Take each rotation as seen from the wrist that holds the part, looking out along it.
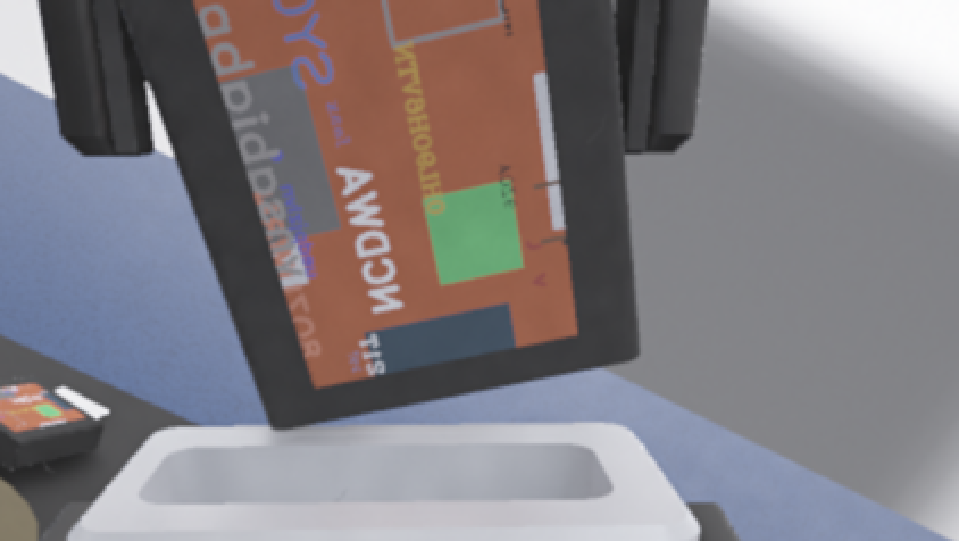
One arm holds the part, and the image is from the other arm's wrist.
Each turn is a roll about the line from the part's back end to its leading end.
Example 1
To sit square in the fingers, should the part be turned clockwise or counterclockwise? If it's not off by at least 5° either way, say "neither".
neither
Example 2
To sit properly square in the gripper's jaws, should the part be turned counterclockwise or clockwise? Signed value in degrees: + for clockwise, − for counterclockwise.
-4
